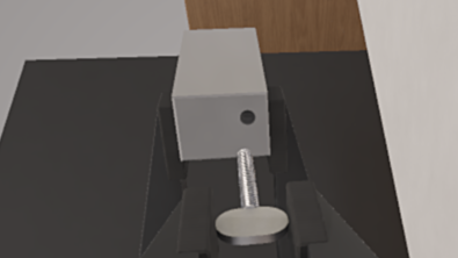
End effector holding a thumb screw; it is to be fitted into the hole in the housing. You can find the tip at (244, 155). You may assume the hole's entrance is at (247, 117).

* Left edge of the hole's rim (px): (239, 118)
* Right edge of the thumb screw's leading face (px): (252, 154)
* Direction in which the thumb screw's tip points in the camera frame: [-0.14, -0.57, 0.81]
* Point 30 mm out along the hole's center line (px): (252, 164)

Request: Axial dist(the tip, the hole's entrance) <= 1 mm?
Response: No
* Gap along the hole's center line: 19.7 mm
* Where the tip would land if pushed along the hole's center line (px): (242, 125)

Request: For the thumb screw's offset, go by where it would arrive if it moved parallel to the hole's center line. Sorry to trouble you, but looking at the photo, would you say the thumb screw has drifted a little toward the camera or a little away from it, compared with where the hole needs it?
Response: away

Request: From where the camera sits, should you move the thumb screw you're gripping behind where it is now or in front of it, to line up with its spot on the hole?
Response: In front

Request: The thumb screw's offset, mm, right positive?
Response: -1.7 mm

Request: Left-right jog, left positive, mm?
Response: -1.7 mm

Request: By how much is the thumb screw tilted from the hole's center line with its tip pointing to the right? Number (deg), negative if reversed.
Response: -1

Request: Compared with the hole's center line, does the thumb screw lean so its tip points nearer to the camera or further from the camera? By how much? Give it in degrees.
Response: Nearer, 1°
